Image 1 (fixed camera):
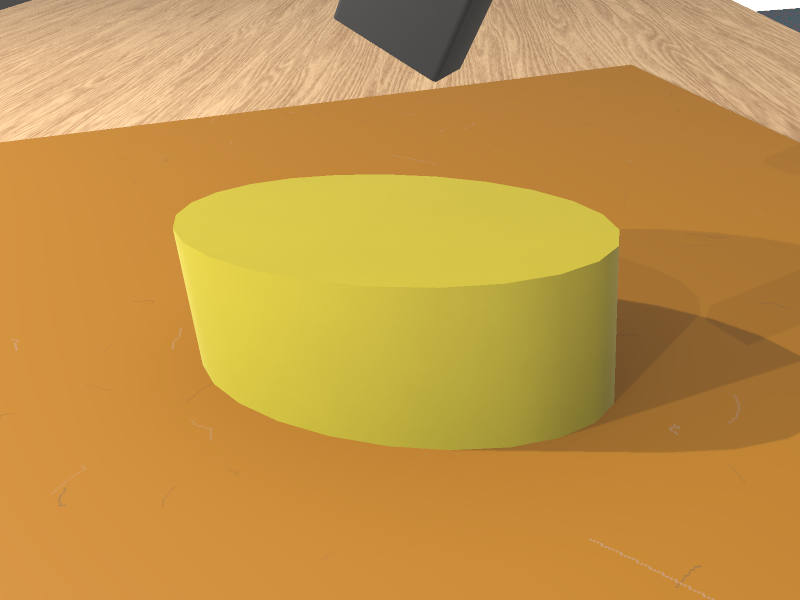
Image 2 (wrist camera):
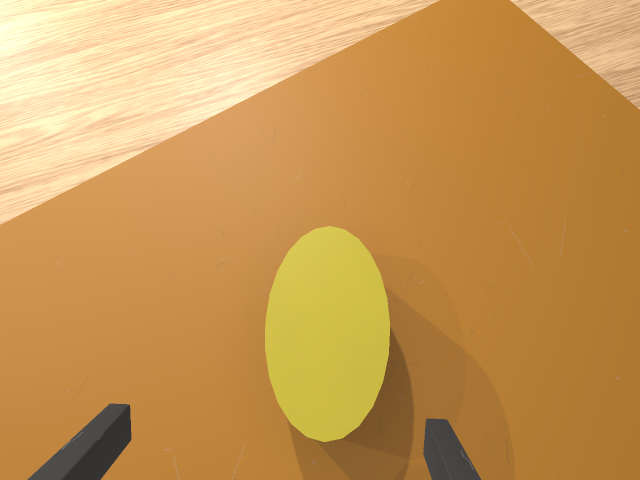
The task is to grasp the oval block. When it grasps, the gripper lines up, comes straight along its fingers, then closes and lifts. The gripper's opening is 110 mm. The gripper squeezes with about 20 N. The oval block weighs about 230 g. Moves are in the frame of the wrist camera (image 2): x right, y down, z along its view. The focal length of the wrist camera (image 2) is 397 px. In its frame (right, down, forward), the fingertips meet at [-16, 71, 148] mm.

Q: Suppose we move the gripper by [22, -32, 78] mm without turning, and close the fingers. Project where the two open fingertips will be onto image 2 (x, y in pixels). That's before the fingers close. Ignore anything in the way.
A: [234, 304] and [427, 312]

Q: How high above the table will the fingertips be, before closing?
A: 38 mm

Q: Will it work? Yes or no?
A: Yes
